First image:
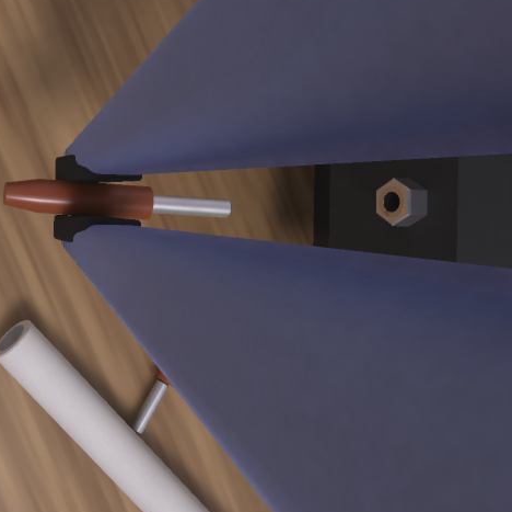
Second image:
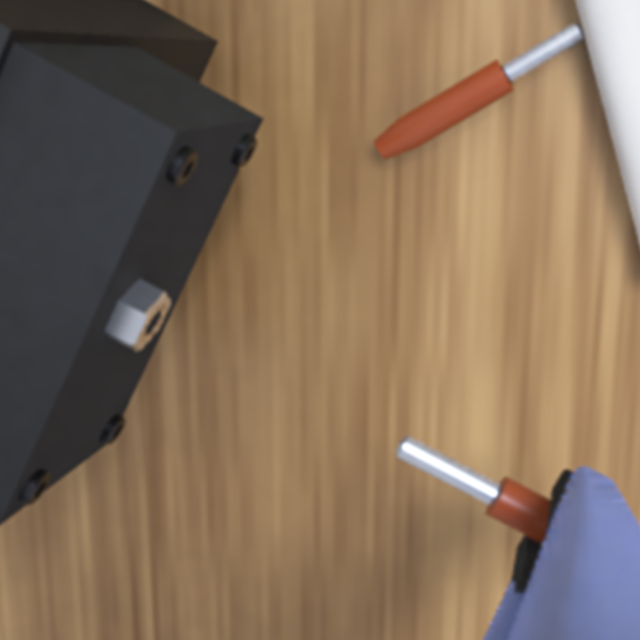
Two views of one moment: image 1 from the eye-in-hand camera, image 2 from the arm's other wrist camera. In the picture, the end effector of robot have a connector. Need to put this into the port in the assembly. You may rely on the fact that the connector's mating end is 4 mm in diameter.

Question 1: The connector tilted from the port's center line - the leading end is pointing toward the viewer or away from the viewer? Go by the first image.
Toward

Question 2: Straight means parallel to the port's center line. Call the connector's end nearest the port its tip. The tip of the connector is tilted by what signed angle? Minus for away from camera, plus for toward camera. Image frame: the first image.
+5°

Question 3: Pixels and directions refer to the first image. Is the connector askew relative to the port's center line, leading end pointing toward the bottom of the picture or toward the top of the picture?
Down

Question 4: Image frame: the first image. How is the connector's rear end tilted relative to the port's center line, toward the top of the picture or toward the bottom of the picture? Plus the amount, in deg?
Up, 2 degrees

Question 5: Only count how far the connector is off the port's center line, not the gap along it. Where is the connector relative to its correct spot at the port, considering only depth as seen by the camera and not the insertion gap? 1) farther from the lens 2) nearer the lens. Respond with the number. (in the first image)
2

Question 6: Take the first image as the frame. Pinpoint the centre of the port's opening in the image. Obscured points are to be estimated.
[391, 201]

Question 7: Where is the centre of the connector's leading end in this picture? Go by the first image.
[228, 208]

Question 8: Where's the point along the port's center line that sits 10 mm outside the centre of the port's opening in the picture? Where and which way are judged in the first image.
[353, 200]

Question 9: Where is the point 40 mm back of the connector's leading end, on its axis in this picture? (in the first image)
[45, 196]

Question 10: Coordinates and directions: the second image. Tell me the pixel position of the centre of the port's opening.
[153, 323]

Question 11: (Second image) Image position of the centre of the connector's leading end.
[399, 444]

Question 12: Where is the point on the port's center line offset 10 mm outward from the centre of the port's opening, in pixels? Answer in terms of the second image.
[210, 353]

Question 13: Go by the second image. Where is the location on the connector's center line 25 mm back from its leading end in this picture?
[532, 514]

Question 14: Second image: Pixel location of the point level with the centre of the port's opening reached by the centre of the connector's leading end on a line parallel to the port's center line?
[150, 314]

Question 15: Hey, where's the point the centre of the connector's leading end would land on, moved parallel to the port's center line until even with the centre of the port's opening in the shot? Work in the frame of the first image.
[402, 213]
